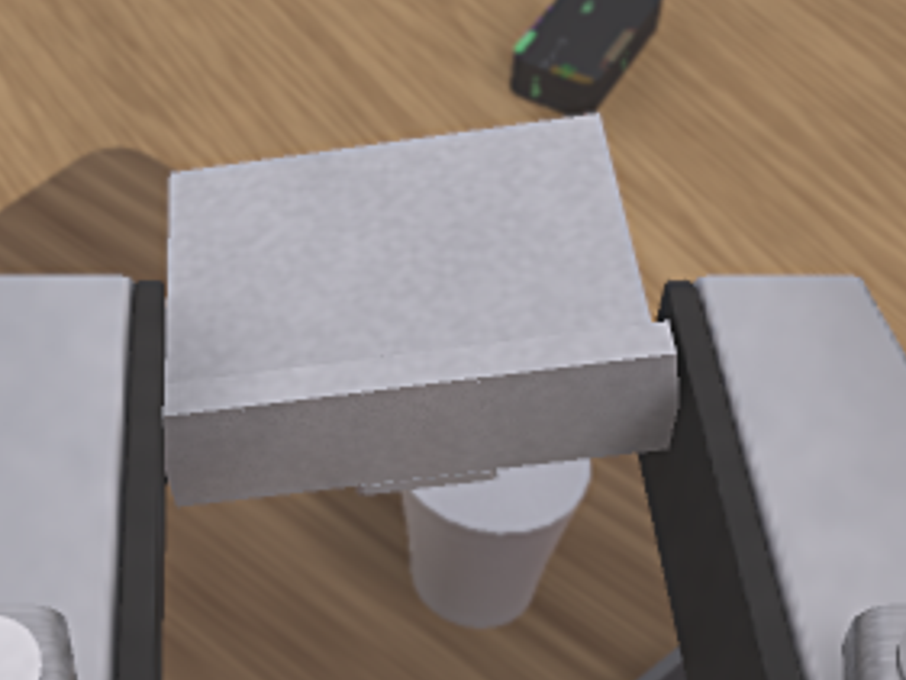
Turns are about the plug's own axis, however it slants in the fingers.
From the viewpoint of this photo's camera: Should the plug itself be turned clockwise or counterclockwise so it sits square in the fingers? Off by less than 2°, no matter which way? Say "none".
clockwise

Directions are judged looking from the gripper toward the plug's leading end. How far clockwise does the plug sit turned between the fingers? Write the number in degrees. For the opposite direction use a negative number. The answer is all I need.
-11
